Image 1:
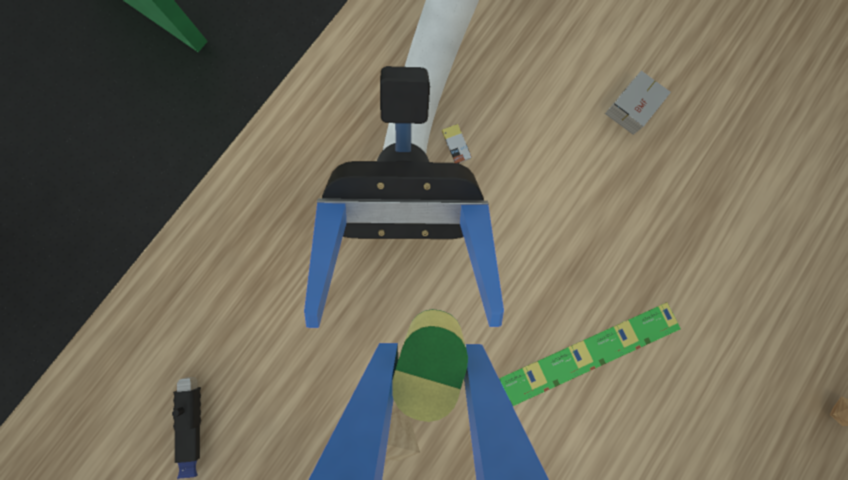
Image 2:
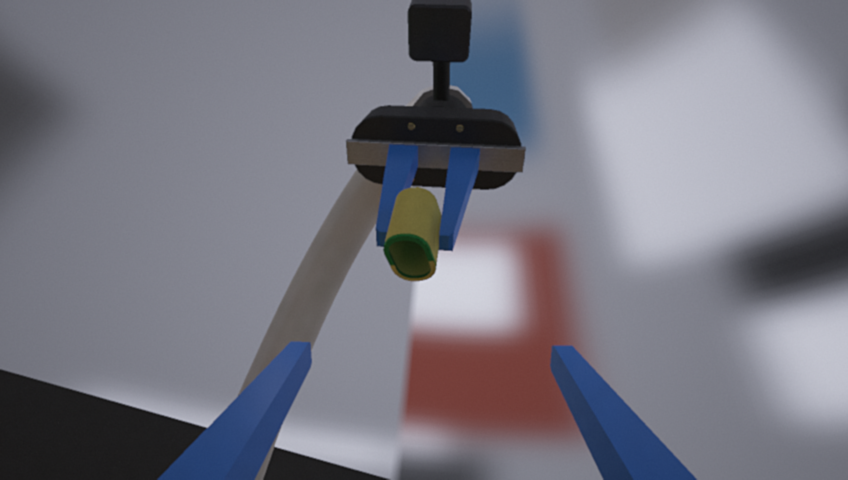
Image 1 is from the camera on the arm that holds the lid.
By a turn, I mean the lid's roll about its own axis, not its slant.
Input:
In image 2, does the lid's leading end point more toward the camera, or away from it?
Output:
Toward
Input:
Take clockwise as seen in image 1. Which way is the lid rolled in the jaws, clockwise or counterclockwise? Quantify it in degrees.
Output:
Clockwise, 15°
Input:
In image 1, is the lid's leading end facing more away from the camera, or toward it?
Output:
Away
